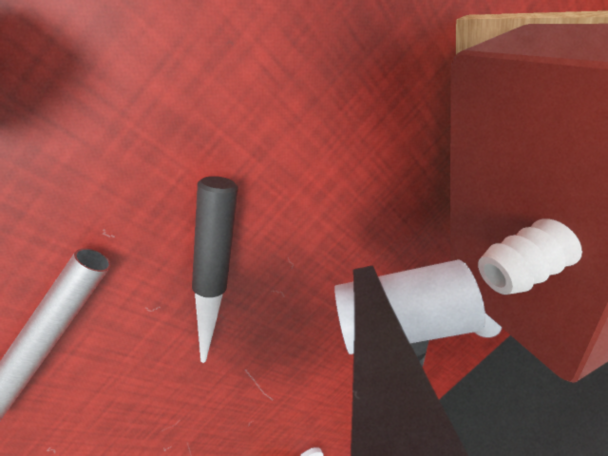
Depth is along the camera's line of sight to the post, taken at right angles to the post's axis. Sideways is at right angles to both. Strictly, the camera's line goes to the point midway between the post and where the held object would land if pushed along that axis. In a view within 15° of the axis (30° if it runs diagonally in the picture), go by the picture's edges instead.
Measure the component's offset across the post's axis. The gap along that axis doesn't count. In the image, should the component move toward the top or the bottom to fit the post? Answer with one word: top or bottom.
top

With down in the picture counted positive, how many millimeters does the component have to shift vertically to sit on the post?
-1 mm

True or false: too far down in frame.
True

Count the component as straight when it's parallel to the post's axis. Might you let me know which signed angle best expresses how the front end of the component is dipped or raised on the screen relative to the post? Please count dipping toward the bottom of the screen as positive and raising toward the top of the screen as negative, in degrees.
+18°

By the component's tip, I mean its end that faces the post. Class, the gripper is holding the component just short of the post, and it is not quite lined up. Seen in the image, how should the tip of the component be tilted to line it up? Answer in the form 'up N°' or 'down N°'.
up 18°

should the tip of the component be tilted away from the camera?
yes

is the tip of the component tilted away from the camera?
no

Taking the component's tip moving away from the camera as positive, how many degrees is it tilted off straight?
-11°

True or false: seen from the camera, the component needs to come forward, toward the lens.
True

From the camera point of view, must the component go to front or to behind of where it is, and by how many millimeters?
To front, 2 mm

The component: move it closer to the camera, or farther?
Closer
